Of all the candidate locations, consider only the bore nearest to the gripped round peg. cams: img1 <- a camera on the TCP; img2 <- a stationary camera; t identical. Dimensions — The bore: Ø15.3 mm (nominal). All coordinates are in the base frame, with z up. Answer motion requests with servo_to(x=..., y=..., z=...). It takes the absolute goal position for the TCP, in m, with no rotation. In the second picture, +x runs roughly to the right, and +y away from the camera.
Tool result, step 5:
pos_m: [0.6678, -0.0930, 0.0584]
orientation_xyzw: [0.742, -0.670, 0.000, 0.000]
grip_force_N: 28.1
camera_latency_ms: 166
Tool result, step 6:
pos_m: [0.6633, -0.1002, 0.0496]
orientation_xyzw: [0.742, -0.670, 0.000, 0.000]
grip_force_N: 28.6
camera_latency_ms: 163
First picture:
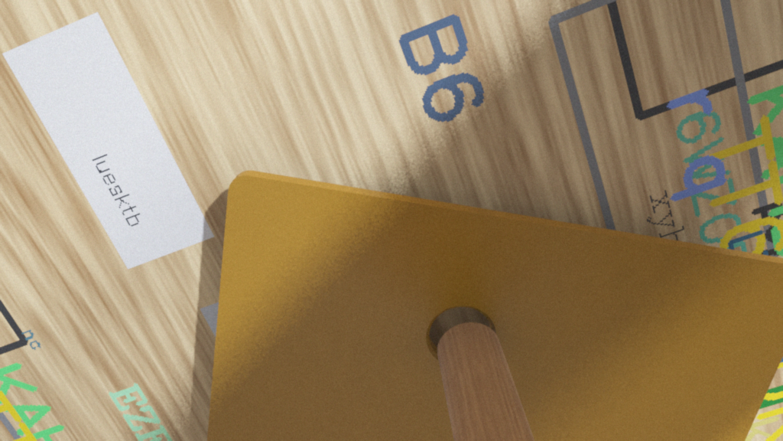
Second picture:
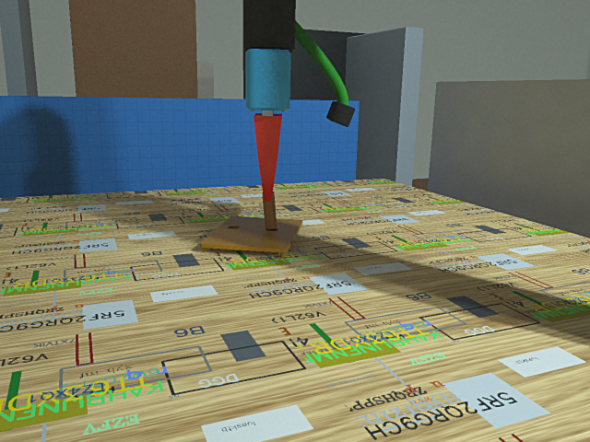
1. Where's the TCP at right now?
[0.6633, -0.1002, 0.0496]
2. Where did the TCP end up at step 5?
[0.6678, -0.0930, 0.0584]
